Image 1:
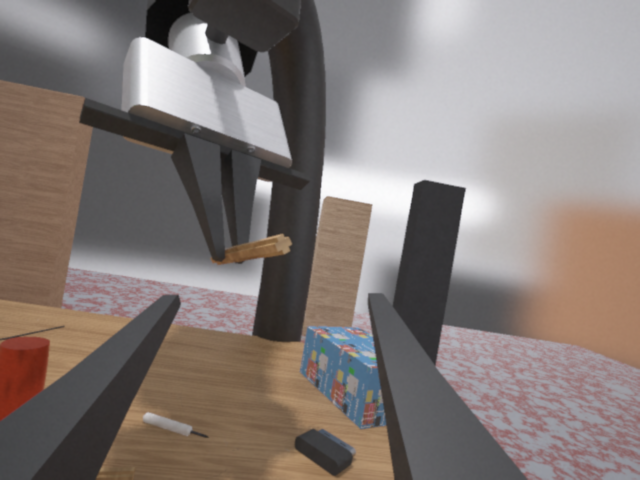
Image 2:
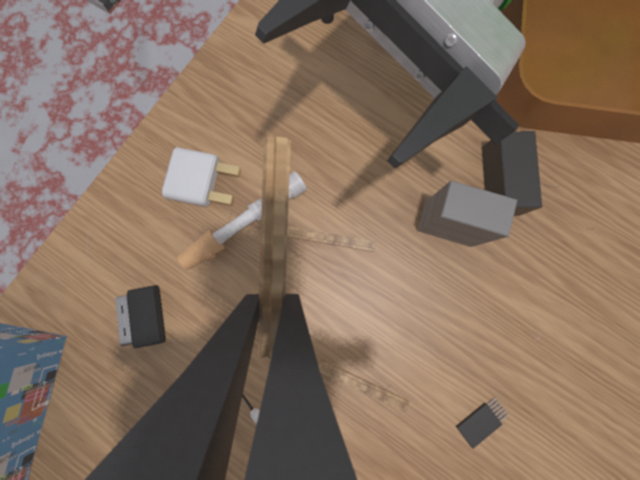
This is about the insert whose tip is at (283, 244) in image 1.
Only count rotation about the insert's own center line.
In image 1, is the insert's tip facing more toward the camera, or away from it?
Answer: Toward

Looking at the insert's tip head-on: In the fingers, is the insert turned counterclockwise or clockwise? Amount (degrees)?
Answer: 31° counterclockwise

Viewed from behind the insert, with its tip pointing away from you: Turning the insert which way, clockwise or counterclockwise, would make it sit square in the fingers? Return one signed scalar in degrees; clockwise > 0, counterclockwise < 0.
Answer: -31

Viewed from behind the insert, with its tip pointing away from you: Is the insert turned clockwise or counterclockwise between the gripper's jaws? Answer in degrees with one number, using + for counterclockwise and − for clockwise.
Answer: -31

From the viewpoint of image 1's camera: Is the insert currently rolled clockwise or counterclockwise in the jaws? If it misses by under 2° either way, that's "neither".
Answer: Counterclockwise
